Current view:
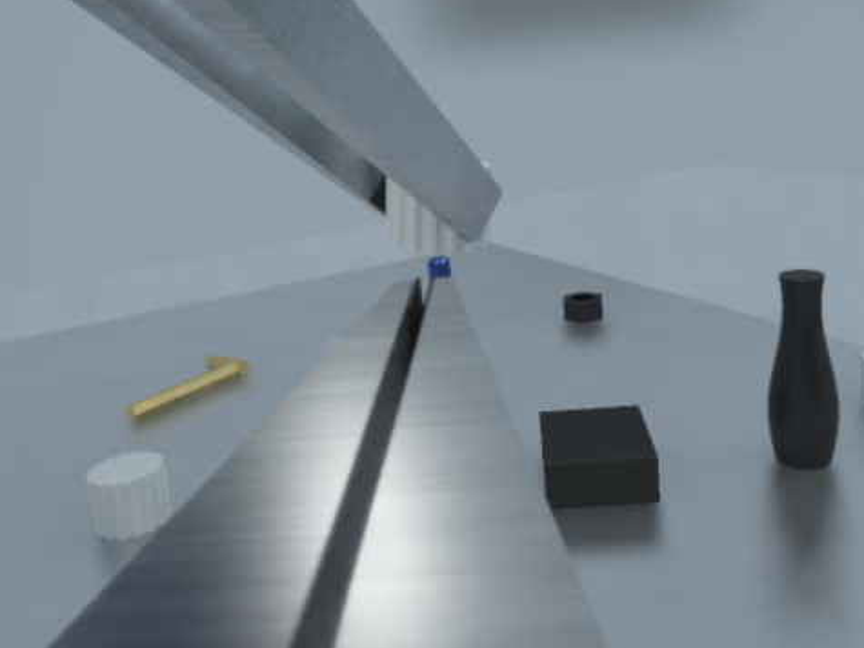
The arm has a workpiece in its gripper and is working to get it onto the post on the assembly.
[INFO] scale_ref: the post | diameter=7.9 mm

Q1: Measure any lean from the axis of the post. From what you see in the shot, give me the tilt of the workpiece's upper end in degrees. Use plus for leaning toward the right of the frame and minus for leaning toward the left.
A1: 7°
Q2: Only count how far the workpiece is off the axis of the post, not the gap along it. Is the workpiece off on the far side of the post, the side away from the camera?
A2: No
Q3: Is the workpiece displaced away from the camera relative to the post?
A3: No
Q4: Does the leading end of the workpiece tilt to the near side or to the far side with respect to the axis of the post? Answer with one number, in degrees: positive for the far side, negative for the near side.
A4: 0
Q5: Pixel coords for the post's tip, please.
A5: x=438, y=258
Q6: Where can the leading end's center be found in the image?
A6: x=437, y=242
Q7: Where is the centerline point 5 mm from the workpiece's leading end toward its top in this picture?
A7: x=437, y=226
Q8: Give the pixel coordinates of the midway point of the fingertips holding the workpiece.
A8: x=447, y=209
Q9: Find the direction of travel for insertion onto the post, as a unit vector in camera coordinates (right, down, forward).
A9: [0.09, 0.97, 0.20]
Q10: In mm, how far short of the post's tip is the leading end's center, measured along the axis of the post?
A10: 13 mm
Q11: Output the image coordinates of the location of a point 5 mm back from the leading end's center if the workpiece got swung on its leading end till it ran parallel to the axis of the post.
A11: x=435, y=226
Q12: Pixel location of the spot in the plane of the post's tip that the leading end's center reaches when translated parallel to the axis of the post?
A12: x=441, y=285
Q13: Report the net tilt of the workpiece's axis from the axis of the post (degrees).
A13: 7
